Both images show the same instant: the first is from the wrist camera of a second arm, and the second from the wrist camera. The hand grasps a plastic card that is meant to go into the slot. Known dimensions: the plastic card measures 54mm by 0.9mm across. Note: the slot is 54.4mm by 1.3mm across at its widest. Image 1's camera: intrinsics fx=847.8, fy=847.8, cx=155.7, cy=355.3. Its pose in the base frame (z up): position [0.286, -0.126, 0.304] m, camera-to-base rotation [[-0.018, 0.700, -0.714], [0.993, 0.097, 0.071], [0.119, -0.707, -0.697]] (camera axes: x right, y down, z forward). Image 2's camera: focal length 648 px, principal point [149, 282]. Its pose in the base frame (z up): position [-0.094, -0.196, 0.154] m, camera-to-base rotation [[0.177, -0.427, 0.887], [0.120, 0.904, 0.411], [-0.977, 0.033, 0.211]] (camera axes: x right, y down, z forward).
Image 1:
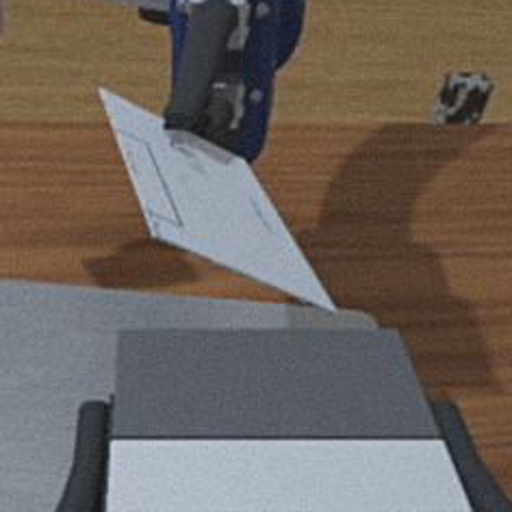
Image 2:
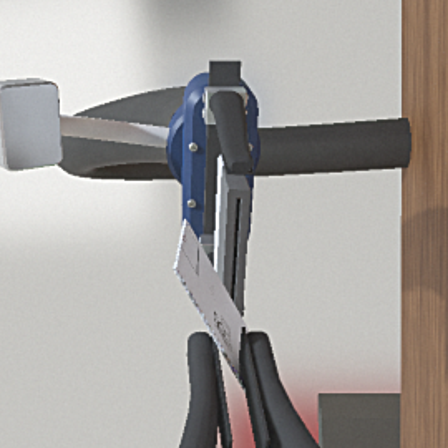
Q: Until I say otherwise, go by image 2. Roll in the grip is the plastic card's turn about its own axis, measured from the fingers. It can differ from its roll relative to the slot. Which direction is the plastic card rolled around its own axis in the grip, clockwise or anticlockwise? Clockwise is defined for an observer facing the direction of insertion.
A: anticlockwise
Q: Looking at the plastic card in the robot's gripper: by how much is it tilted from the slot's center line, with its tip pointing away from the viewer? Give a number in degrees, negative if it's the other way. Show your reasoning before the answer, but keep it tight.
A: Tip at [219, 280]
50 mm back along its center line: [223, 318]
If it were straight, that would be at [230, 347]
The difference has a component of 28.1 px toward the viewer
At about 2.83 px/mm, that's 28.1 / 2.83 = 9.9 mm
Its rear end leans asin(9.9 / 50) = 11° that way, so its tip points away from the viewer
Final answer: 11
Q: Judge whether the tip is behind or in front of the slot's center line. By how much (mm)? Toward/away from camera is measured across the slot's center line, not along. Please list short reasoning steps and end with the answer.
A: Image 2: tip at [219, 280], slot at [235, 263]
Image 1: tip at [251, 277], slot at [257, 345]
Let g be the gap along the axis, d the offset away from image 2's camera, and s the offset to the right in image 2
s ≈ -7.1 mm
In image 2 it looks 5.1 mm out along the axis: 0.4 g + 0.92 d + 0.03 s = 5.1
In image 1 it looks 16.0 mm out along the axis: 0.59 g - 0.33 d - 0.74 s = 16.0
Solving: g = 17.2 mm, d = -1.7 mm
Final answer: in front, 1.7 mm
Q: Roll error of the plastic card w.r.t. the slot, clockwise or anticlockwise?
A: anticlockwise
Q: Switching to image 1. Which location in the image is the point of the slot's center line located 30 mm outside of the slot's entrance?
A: [245, 276]
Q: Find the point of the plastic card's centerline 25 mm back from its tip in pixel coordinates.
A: [224, 224]
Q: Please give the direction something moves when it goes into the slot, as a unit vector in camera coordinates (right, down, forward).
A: [0.00, 0.59, -0.81]
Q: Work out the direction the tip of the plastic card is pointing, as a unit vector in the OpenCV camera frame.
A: [0.19, 0.62, -0.76]
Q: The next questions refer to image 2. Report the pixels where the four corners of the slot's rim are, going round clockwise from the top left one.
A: [237, 201], [240, 201], [233, 320], [230, 320]
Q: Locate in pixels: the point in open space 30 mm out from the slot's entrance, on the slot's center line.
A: [242, 296]
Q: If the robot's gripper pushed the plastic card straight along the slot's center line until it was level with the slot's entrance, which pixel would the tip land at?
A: [217, 262]
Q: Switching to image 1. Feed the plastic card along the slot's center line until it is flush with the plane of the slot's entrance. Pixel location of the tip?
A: [258, 318]
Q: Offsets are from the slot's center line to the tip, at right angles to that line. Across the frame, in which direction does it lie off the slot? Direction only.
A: right
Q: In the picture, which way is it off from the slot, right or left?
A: right
